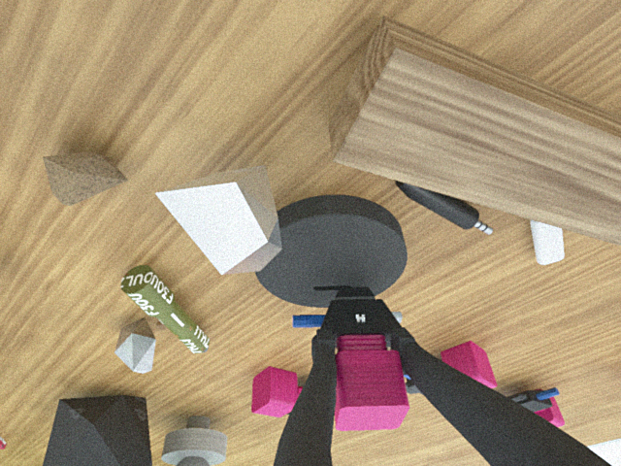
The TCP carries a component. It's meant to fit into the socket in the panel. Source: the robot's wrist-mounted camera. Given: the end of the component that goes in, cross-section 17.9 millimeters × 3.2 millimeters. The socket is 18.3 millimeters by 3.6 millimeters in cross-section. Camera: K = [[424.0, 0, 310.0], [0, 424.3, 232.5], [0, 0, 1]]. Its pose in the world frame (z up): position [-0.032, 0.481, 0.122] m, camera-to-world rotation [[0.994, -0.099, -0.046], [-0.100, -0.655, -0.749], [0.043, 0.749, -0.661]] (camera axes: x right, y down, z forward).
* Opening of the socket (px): [332, 288]
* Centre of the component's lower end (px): [353, 288]
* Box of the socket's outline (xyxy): [313, 285, 352, 290]
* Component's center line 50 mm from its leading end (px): [368, 397]
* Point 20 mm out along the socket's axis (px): [336, 326]
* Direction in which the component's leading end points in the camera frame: [-0.04, -0.73, 0.68]
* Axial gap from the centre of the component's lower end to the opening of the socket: 2 mm
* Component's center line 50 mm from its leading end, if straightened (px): [368, 398]
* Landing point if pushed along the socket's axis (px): [353, 284]
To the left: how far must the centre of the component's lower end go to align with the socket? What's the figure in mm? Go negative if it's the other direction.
10
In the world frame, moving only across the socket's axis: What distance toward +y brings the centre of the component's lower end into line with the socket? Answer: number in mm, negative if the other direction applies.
-1
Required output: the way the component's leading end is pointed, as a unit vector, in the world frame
[0.00, -0.02, -1.00]
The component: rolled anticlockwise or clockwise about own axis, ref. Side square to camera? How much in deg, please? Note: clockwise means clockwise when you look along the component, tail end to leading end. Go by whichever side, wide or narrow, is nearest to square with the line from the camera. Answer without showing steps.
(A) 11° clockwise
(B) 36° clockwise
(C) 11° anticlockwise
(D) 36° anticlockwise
A
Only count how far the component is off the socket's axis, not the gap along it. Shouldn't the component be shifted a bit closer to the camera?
No
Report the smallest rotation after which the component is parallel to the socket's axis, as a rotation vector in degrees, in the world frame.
[1, 0, 0]
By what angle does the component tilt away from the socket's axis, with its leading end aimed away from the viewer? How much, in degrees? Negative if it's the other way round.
1
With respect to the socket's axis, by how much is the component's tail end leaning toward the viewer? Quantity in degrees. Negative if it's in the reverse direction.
1
